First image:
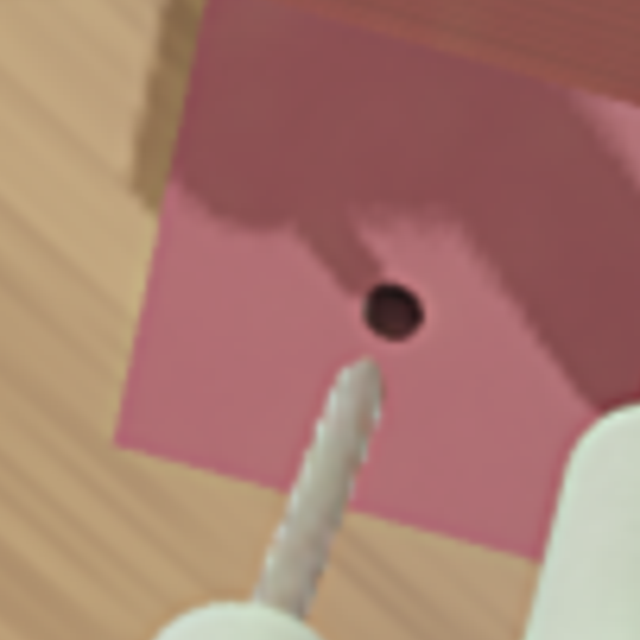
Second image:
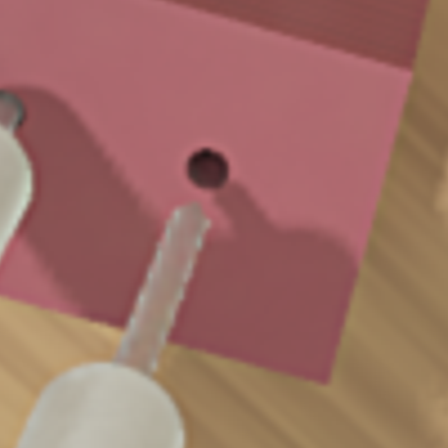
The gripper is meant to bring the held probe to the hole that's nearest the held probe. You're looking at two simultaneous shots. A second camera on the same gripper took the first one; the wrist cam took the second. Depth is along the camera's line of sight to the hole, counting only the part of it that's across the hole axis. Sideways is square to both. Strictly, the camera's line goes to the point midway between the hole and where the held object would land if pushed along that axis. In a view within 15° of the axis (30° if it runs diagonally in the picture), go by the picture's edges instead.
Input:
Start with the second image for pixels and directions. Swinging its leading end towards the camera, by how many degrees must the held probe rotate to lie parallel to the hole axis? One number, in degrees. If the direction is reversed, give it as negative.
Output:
0
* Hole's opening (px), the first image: (392, 312)
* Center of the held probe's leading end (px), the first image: (371, 361)
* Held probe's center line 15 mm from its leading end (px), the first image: (325, 485)
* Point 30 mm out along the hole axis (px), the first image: (299, 560)
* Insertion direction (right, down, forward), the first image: [0.00, -0.49, 0.87]
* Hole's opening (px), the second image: (207, 169)
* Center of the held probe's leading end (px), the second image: (196, 203)
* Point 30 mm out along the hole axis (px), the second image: (141, 341)
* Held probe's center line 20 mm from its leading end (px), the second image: (152, 318)
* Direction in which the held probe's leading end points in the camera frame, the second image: [0.00, -0.48, 0.88]
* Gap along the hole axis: 6.6 mm
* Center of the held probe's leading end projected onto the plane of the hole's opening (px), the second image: (209, 169)
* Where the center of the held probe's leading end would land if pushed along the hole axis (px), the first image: (389, 312)
